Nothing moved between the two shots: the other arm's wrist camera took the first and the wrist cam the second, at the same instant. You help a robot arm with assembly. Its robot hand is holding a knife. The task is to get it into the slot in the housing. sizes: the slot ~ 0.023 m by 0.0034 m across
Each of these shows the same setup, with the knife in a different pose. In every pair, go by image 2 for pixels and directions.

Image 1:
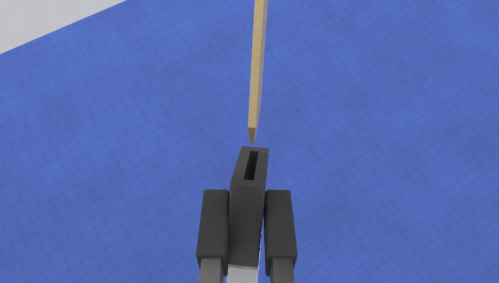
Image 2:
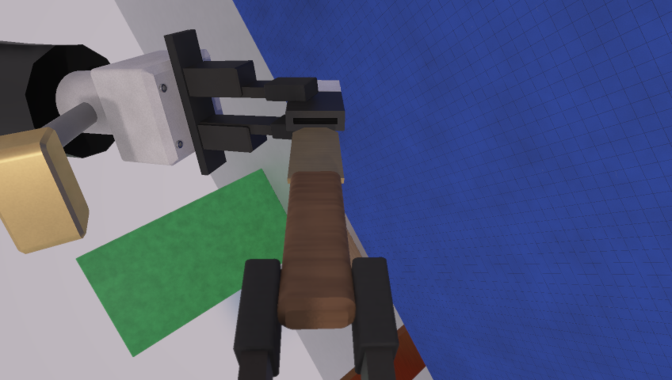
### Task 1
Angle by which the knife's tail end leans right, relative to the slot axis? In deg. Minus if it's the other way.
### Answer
0
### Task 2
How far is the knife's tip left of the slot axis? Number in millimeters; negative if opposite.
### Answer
0.0
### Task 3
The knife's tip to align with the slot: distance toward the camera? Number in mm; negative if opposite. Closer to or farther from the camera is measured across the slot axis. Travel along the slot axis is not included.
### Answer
0.0
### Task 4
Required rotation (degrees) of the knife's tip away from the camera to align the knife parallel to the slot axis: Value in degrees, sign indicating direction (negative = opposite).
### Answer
0
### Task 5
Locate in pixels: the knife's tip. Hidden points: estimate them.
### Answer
(315, 128)
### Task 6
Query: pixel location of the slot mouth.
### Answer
(315, 121)
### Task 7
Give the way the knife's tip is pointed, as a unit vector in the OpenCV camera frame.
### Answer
[-0.05, -0.51, 0.86]
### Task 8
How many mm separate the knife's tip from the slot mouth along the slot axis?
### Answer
10.1 mm

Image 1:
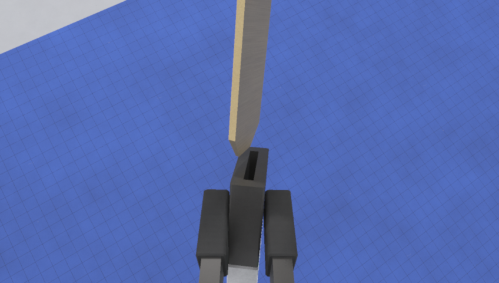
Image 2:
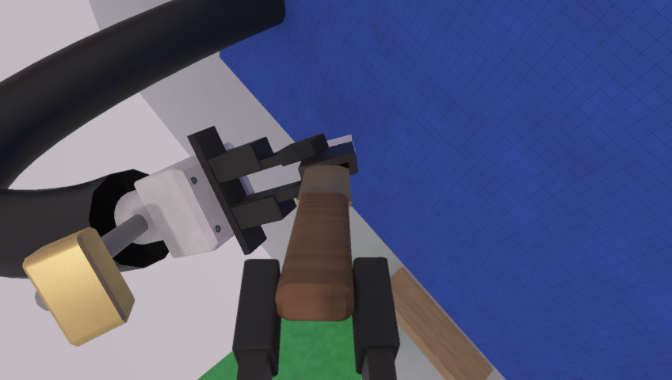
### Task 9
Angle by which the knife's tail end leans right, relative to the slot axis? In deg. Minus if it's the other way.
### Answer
1
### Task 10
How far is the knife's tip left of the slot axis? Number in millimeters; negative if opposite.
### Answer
0.1
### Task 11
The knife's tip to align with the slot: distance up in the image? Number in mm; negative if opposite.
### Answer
-3.5
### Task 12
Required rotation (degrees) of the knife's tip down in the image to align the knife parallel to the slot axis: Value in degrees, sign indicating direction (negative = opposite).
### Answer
2
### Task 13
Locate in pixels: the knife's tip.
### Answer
(327, 166)
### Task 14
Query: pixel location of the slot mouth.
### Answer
(328, 170)
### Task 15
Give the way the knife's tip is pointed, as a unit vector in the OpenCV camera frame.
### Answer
[0.01, -0.33, 0.94]
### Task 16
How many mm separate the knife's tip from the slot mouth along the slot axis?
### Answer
4.6 mm

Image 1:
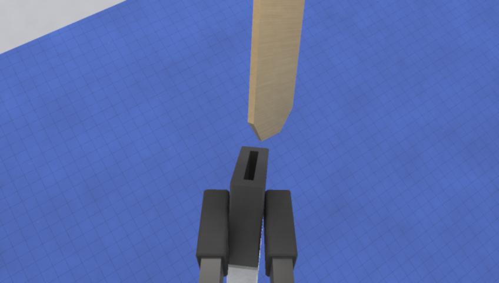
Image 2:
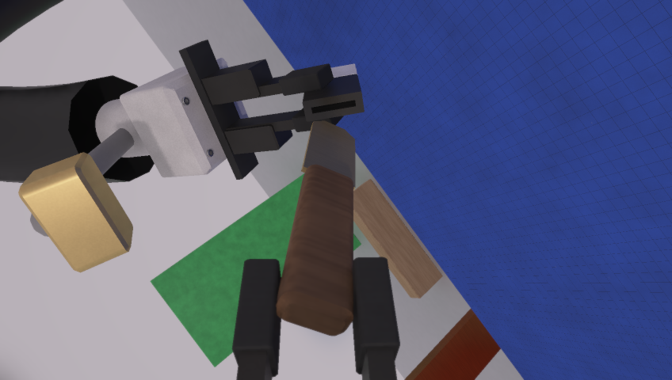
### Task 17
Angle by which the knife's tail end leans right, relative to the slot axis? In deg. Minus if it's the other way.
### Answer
-3
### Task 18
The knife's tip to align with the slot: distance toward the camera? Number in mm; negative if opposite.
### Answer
5.7
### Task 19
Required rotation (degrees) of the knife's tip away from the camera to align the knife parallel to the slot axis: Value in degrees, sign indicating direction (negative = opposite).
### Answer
0
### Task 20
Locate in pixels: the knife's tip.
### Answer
(334, 126)
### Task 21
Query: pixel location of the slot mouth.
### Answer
(333, 106)
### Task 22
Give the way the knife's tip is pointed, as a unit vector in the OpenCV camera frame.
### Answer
[0.04, -0.52, 0.85]
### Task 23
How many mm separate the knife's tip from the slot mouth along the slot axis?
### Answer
11.8 mm
